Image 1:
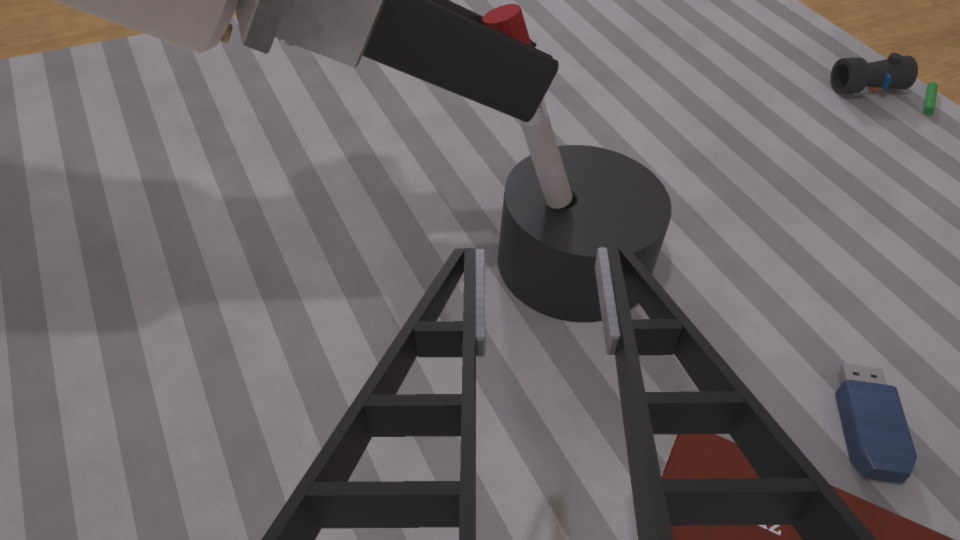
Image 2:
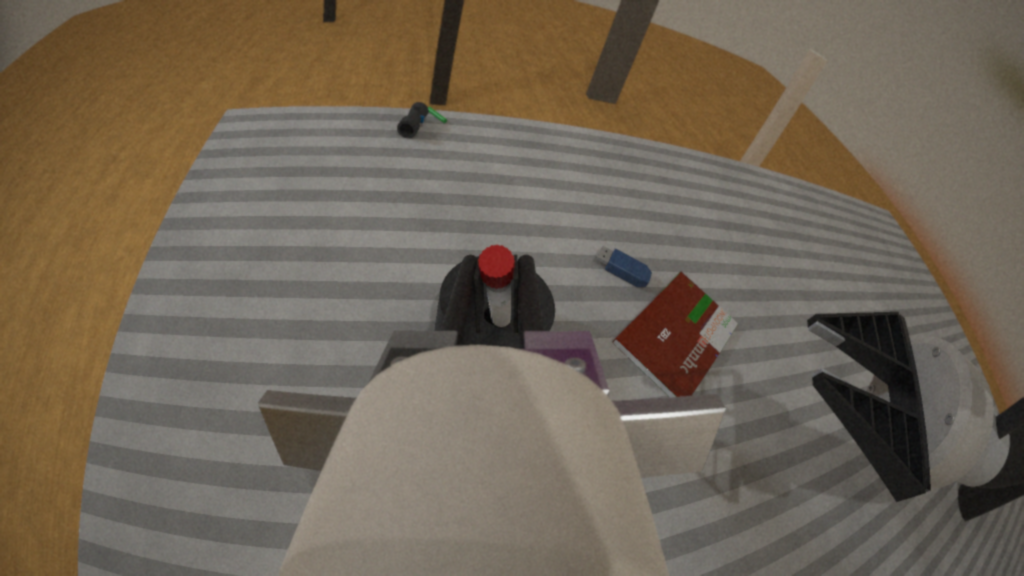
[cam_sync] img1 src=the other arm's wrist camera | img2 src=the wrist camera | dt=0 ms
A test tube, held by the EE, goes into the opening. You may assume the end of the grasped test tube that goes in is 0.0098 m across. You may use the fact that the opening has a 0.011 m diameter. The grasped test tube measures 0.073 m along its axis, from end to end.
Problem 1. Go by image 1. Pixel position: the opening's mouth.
(561, 197)

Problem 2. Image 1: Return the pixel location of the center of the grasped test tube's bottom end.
(559, 200)

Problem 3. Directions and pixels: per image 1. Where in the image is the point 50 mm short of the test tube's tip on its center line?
(522, 79)

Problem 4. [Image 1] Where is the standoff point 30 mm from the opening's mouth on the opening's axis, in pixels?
(573, 131)

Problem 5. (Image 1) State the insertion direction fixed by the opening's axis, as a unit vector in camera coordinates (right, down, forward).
[-0.05, 0.68, 0.73]

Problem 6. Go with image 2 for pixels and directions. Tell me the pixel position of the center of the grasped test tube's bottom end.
(501, 317)

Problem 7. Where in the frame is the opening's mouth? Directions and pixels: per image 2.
(494, 315)

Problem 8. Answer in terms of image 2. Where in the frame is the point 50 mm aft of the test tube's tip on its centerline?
(498, 283)

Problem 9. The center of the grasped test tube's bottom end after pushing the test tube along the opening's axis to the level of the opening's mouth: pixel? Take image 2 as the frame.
(500, 319)

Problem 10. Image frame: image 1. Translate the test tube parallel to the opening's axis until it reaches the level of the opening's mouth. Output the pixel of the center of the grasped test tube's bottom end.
(559, 204)

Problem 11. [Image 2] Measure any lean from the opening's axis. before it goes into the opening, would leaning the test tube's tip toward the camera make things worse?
no

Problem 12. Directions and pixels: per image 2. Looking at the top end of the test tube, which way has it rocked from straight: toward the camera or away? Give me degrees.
Toward the camera, 20.9°

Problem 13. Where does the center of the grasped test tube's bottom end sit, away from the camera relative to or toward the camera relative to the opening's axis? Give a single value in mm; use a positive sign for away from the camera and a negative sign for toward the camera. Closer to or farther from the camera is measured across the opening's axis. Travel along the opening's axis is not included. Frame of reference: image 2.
-1.4

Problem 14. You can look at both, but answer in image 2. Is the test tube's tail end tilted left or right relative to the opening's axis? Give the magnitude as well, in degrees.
Left, 7.0°
